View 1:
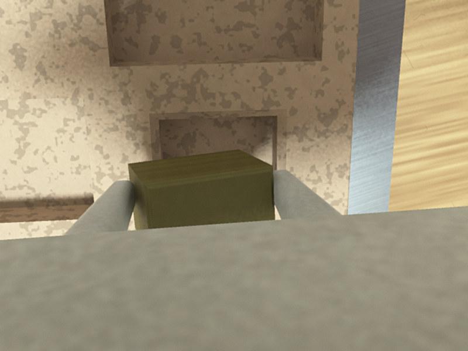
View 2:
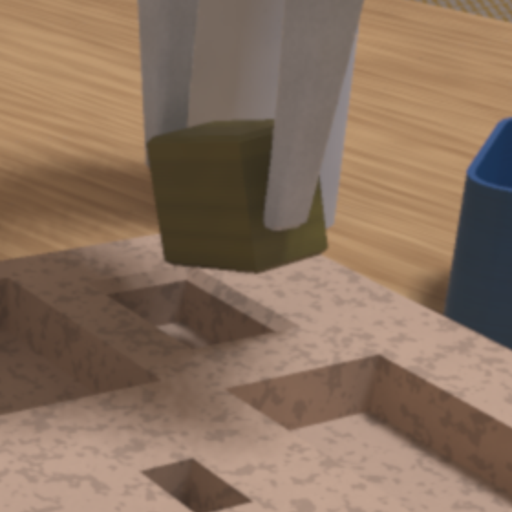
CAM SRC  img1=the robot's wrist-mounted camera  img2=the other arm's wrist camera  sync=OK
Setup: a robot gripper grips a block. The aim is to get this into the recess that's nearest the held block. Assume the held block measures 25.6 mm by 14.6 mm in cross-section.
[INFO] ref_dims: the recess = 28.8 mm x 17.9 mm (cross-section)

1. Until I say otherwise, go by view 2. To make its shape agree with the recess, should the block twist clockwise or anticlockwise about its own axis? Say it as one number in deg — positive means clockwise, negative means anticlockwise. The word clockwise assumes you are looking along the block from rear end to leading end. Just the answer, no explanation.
2

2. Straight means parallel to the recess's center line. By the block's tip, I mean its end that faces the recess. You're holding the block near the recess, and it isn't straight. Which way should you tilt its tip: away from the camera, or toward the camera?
away

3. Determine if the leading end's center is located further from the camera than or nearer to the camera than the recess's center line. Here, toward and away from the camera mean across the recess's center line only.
nearer

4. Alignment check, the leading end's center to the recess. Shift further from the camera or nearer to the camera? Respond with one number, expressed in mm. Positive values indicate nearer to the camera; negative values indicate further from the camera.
-4.0

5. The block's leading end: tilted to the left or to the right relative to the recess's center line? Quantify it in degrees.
13° right

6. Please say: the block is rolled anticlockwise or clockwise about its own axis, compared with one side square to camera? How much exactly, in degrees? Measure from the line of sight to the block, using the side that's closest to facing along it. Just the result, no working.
36° anticlockwise
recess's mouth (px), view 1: (219, 155)
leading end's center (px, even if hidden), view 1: (186, 186)
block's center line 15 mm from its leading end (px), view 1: (205, 203)
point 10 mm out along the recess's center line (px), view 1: (222, 167)
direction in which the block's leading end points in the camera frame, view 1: [-0.33, -0.21, 0.92]
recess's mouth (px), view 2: (191, 304)
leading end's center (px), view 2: (244, 260)
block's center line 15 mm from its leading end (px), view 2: (232, 168)
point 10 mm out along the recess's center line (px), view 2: (195, 247)
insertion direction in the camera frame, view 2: [-0.03, 0.86, 0.52]
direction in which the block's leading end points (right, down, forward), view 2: [0.18, 0.92, 0.35]
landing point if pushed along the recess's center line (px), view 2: (239, 316)
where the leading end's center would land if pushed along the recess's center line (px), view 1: (187, 173)

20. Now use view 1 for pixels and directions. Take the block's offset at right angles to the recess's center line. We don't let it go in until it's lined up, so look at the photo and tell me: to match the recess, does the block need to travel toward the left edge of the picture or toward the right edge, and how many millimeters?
Toward the right edge, 8.4 mm

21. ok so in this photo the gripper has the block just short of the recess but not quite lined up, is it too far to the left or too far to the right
too far to the left
